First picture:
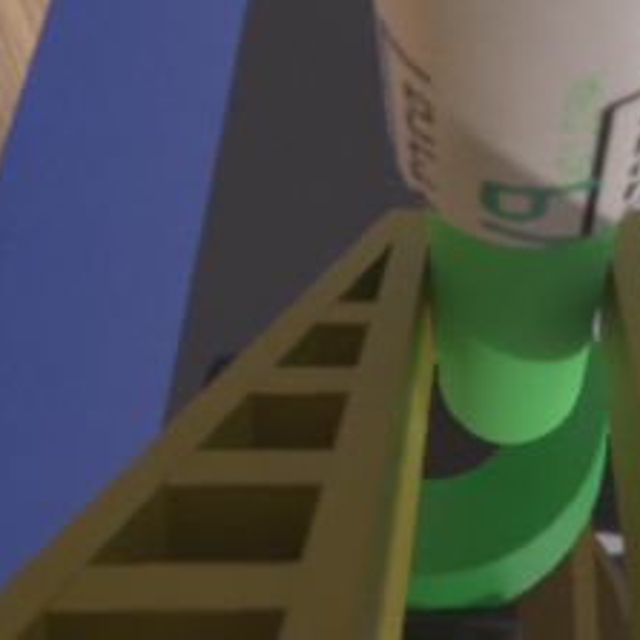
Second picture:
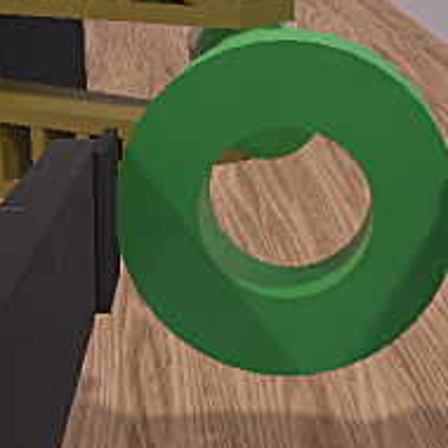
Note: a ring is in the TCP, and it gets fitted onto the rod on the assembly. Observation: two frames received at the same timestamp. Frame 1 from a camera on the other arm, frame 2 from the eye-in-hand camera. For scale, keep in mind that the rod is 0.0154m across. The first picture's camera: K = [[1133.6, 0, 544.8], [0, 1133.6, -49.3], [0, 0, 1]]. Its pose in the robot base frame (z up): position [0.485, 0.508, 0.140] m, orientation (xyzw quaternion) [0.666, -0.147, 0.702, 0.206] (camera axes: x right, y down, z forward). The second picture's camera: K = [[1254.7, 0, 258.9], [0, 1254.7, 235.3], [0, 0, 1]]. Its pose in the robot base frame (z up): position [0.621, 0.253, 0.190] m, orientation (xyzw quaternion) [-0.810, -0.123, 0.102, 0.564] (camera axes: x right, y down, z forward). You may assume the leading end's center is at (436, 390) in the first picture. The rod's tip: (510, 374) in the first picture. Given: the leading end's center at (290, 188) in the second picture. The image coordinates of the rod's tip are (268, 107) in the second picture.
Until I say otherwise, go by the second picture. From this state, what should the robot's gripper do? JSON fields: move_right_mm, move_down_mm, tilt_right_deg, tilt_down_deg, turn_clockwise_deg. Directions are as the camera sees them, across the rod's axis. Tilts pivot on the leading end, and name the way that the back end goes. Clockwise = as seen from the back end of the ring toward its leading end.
{"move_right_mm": -1.8, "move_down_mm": -8.4, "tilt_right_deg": 8, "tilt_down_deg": 2, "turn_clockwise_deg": 0}
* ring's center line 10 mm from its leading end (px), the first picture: (441, 427)
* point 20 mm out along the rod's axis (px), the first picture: (506, 428)
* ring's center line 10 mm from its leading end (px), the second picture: (286, 207)
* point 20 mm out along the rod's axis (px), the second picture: (282, 140)
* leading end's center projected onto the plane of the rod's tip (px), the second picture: (282, 167)
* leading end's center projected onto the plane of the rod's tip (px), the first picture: (433, 357)
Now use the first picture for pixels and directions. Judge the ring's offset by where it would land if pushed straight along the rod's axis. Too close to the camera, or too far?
Too far.
